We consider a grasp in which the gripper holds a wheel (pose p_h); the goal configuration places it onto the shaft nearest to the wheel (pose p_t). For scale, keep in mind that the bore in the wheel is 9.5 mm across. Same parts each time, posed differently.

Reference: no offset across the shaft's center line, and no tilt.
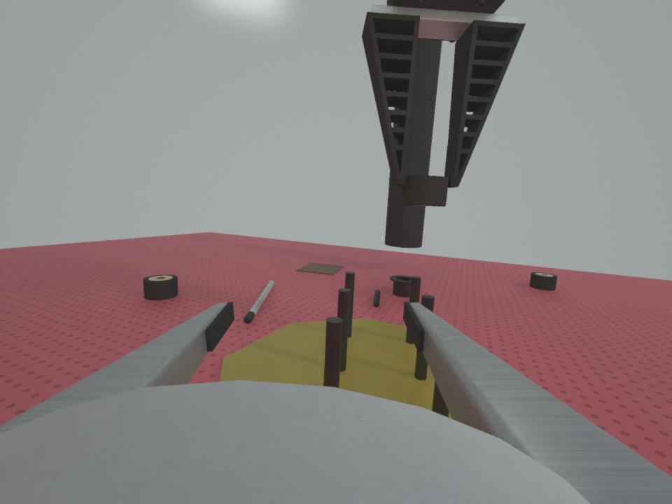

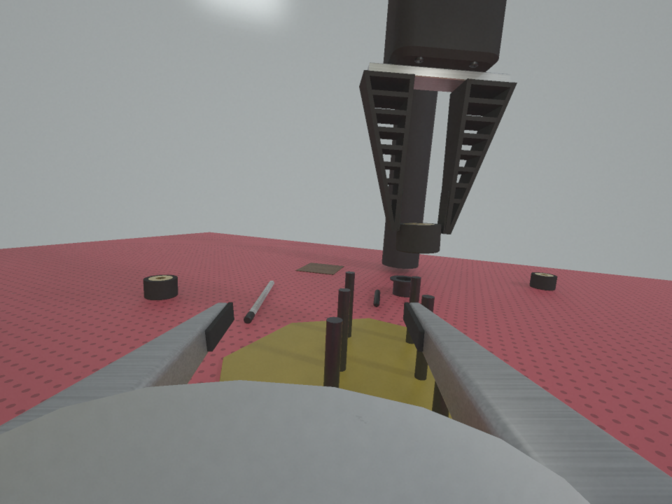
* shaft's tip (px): [416, 277]
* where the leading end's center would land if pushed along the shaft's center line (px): [415, 276]
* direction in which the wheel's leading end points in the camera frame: [-0.01, 0.99, 0.15]

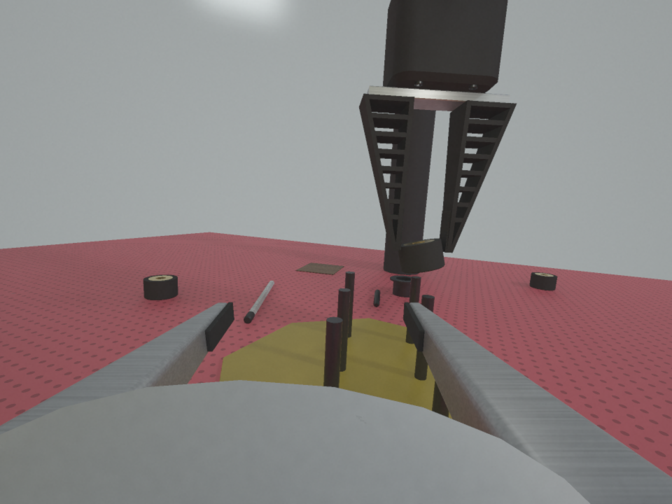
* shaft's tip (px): [416, 277]
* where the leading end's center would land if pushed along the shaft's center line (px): [422, 277]
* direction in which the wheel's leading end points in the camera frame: [0.19, 0.98, 0.09]

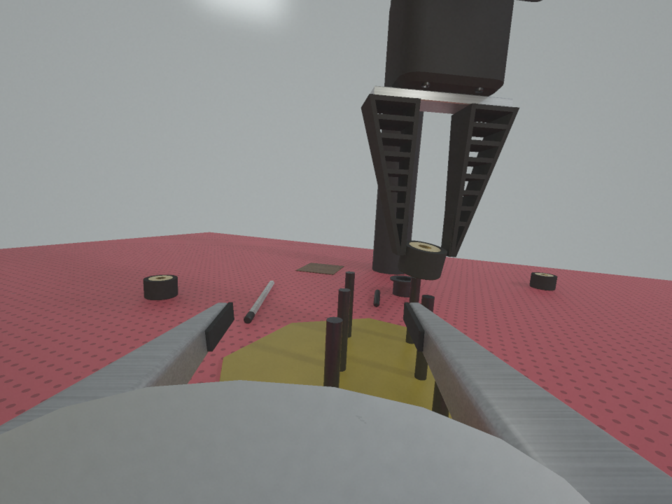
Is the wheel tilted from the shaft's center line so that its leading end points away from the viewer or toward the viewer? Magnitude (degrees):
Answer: 6° away
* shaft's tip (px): [416, 277]
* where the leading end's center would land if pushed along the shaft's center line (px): [417, 277]
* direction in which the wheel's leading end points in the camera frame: [-0.15, 0.94, 0.29]

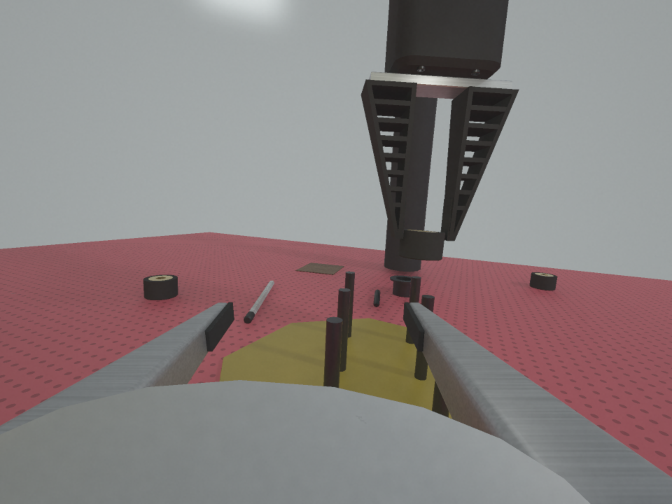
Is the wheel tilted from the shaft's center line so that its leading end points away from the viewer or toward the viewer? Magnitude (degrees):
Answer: 2° toward
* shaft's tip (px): [416, 277]
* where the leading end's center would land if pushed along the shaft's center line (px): [417, 277]
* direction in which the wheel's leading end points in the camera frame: [-0.07, 0.99, 0.13]
